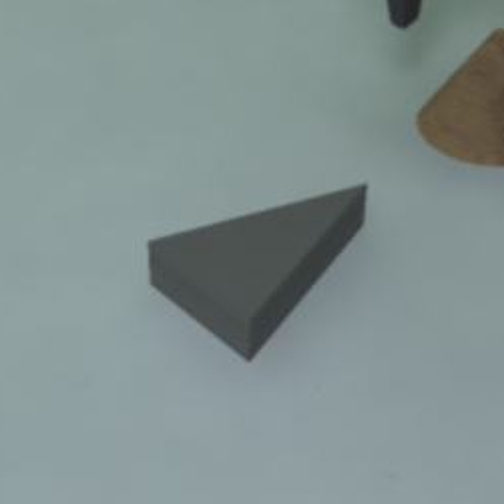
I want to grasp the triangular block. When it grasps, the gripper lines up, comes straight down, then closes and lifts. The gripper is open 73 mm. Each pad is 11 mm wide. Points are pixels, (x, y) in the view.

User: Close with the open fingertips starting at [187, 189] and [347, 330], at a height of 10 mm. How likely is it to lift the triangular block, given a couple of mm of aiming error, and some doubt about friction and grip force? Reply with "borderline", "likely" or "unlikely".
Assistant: likely
